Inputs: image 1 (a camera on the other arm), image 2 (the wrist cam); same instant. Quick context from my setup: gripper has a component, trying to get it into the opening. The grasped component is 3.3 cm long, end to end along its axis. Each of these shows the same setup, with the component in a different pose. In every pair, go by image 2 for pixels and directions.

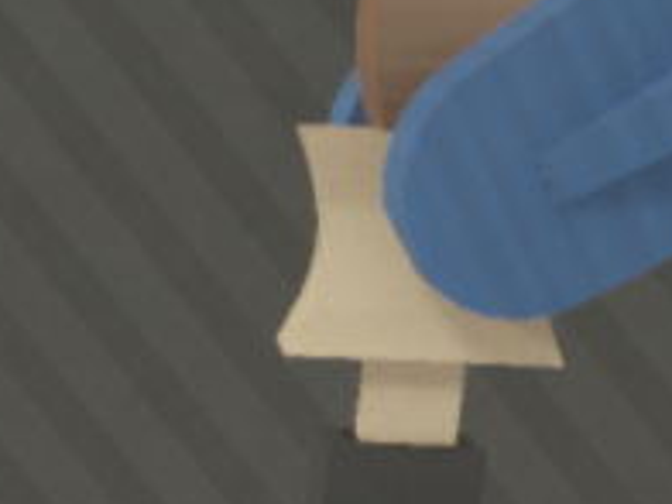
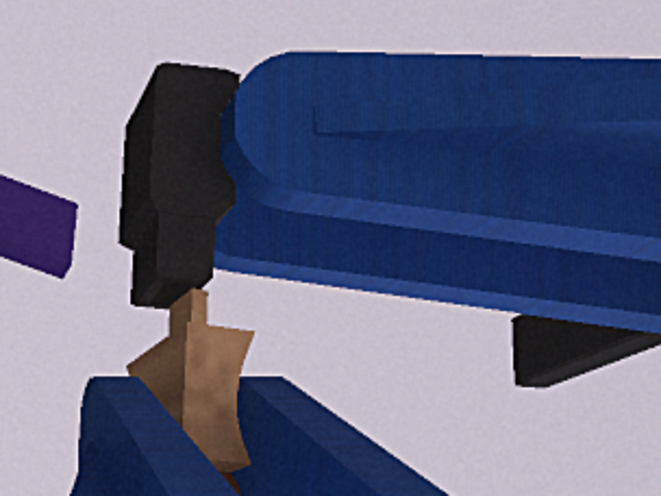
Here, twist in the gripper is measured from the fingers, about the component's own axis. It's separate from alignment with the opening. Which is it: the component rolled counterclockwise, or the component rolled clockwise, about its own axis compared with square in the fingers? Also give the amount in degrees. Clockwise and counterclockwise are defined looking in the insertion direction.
Clockwise, 8.0°
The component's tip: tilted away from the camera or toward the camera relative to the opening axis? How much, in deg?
Away, 0.1°
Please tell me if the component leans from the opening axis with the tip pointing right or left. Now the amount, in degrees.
Left, 0.3°
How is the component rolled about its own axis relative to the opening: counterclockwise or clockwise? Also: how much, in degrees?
Clockwise, 6.1°
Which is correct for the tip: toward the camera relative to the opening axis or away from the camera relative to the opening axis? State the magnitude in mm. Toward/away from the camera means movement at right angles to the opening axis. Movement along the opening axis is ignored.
Away, 0.7 mm

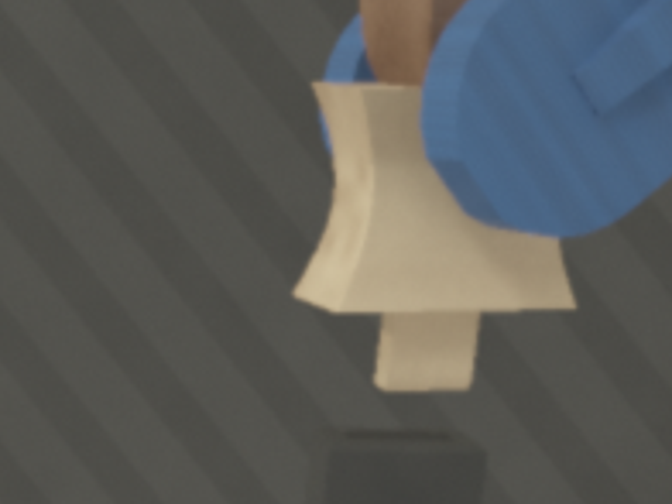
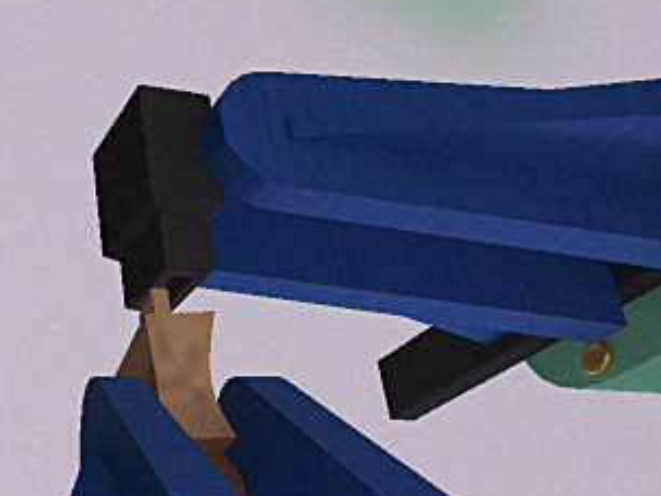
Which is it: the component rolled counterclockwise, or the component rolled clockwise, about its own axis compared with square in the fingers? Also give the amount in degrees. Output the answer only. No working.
0.0°
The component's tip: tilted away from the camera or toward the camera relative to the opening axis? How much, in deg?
Toward, 0.9°
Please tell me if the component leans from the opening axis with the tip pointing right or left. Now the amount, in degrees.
Left, 1.6°
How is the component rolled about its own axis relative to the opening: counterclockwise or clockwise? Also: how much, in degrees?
Counterclockwise, 12.8°
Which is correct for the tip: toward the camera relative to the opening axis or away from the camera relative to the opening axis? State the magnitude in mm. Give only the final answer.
Toward, 3.6 mm

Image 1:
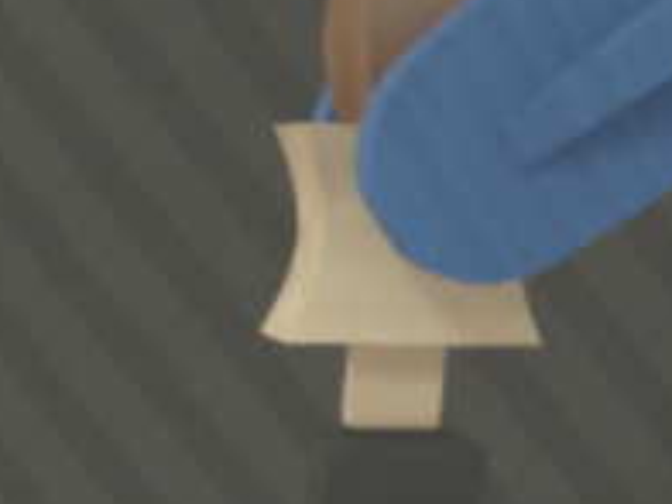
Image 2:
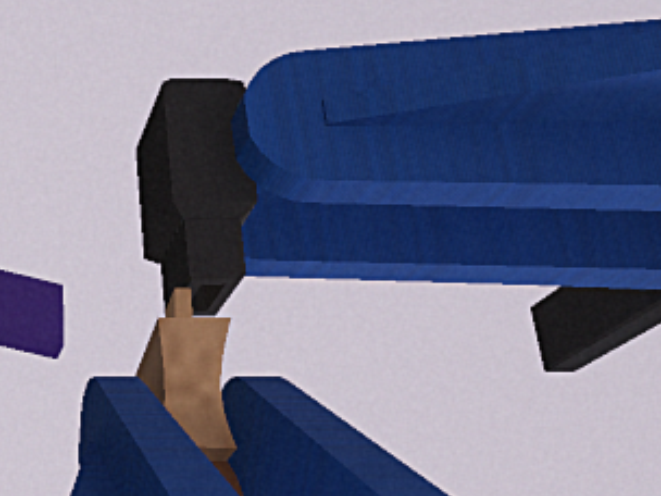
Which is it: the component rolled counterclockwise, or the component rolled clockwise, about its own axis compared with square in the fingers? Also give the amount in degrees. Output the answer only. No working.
Counterclockwise, 4.8°
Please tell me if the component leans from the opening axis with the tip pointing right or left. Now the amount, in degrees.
Right, 2.8°
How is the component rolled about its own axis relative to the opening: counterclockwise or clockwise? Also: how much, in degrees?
Counterclockwise, 4.8°
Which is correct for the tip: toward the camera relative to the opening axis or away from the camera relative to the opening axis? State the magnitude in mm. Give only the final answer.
Toward, 1.0 mm
